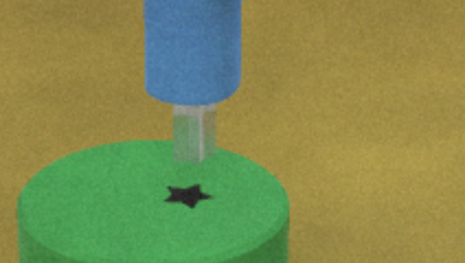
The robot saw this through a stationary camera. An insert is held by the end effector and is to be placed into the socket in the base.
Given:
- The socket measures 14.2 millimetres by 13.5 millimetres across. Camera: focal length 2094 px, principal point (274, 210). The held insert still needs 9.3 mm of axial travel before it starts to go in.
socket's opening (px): (187, 195)
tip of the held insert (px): (192, 156)
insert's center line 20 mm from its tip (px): (192, 85)
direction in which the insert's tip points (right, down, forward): [-0.02, 0.88, 0.47]
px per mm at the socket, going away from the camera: 1.8
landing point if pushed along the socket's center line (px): (192, 188)
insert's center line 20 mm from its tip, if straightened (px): (192, 85)

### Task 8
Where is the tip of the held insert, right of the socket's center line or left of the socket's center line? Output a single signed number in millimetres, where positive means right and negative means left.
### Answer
1

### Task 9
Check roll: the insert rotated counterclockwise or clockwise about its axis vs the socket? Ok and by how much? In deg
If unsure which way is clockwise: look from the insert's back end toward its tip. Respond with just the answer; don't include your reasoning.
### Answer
counterclockwise, 7°

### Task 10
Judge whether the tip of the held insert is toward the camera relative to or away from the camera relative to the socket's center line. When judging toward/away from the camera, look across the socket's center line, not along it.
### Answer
away

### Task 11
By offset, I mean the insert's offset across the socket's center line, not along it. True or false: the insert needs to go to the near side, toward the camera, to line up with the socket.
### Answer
True
